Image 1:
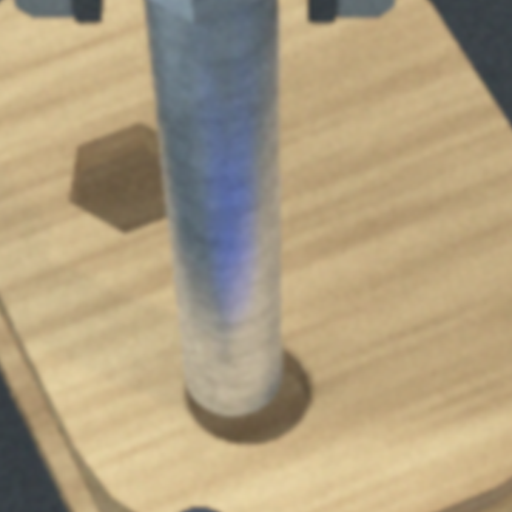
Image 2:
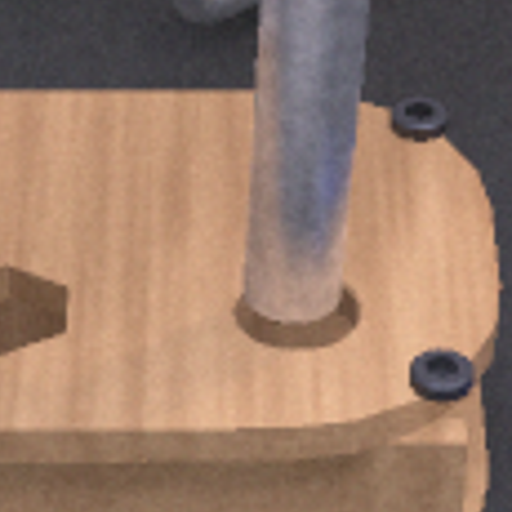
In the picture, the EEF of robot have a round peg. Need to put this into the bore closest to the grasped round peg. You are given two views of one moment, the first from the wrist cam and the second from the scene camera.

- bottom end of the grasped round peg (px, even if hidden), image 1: (233, 376)
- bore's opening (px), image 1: (248, 389)
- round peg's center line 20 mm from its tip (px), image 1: (225, 237)
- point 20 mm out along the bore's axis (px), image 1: (245, 236)
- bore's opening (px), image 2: (296, 308)
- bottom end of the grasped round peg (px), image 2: (290, 298)
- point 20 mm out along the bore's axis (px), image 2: (297, 96)
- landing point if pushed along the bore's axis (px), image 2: (290, 316)
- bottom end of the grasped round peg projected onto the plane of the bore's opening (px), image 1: (234, 388)
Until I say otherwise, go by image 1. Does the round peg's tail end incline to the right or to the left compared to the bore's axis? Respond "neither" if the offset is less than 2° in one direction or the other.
neither
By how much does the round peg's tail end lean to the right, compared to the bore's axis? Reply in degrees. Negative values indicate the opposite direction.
-1
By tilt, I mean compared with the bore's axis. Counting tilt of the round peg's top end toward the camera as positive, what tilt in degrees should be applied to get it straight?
-4°
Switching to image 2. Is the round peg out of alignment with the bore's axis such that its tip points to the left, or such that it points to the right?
left
